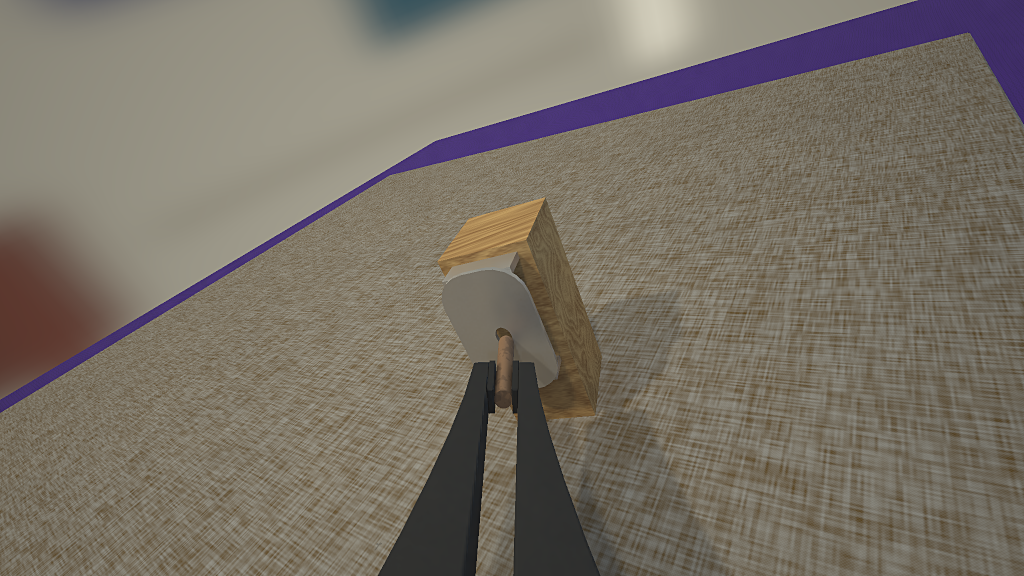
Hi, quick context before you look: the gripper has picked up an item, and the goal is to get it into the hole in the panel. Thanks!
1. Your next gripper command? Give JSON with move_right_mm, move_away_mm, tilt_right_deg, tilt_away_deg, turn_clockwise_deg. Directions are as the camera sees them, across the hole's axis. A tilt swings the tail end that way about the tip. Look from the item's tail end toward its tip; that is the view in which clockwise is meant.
{"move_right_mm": -1.9, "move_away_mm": -2.4, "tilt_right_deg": -11, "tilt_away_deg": 4, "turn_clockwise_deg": -20}
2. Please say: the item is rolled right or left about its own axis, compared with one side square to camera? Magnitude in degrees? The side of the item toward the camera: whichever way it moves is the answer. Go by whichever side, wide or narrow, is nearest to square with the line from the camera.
5° left
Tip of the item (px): (506,344)
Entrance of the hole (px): (504,337)
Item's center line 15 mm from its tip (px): (504,370)
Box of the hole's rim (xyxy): [495, 327, 512, 346]
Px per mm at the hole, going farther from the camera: 1.9
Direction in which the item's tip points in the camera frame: [0.03, -0.55, 0.84]
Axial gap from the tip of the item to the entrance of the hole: 1 mm
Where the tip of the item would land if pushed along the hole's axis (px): (506,343)
